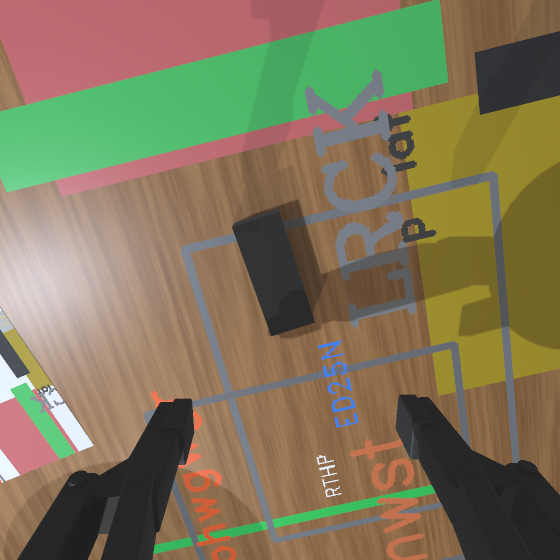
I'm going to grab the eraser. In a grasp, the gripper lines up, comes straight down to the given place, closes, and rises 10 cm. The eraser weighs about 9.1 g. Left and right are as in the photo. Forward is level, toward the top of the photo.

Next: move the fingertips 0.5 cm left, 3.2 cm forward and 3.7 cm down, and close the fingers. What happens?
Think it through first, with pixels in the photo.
Open fingertips: [192, 295] and [364, 293]
Their height above the table: 1.4 cm
Way in: clear.
Between the pads: nothing. They close 0.3 cm short of it.
Answer: The fingers miss it, and close on air.

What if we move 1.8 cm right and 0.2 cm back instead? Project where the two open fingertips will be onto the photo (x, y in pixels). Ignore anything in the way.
[244, 420] and [444, 416]

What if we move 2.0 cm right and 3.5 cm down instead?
[253, 366] and [416, 363]
